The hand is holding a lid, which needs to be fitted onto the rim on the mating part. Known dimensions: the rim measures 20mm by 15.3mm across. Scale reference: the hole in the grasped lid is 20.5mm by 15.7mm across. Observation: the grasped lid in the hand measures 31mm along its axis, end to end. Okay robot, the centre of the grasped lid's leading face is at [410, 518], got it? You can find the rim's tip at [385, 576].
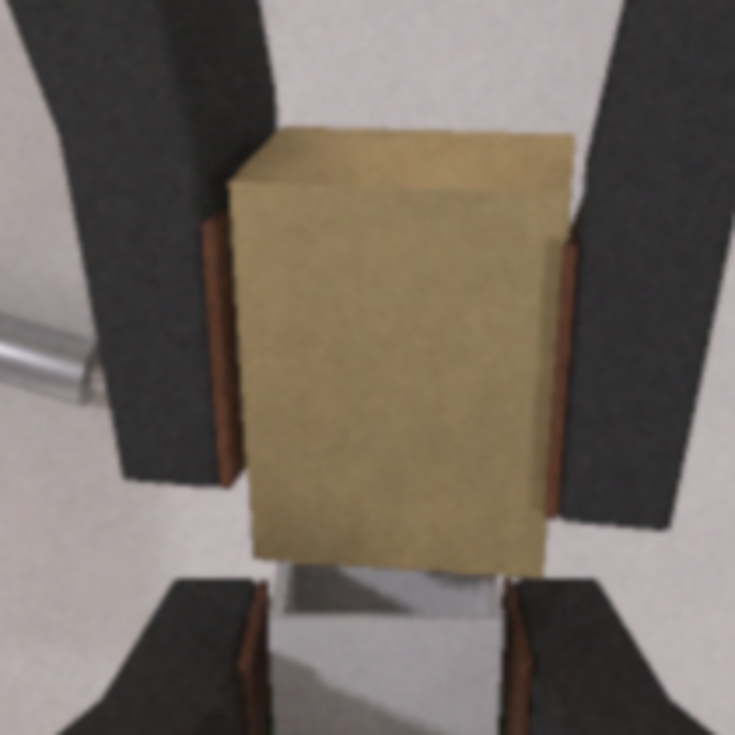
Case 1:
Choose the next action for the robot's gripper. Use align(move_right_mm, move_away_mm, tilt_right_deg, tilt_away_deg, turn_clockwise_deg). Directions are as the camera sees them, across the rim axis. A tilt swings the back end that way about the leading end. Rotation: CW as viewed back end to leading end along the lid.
align(-2.2, 0.0, 0, 0, -8)
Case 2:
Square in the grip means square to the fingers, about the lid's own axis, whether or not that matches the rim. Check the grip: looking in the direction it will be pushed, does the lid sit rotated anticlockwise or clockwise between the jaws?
It sits rotated anticlockwise between the jaws.
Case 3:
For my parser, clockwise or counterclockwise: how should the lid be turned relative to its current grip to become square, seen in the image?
clockwise
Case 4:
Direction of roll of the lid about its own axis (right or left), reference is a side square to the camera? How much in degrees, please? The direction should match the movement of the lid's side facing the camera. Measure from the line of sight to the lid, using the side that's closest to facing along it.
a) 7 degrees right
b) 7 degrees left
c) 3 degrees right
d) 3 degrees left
b
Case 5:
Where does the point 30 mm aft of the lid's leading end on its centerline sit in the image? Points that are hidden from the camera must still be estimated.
[414, 163]
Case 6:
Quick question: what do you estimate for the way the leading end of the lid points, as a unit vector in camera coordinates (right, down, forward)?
[0.00, 0.84, 0.54]
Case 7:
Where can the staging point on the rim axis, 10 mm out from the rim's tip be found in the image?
[385, 475]
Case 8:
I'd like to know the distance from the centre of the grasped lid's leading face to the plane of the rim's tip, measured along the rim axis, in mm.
5.8 mm
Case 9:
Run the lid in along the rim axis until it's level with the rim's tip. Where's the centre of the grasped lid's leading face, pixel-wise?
[409, 577]
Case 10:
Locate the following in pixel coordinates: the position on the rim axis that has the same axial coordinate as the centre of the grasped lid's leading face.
[385, 518]
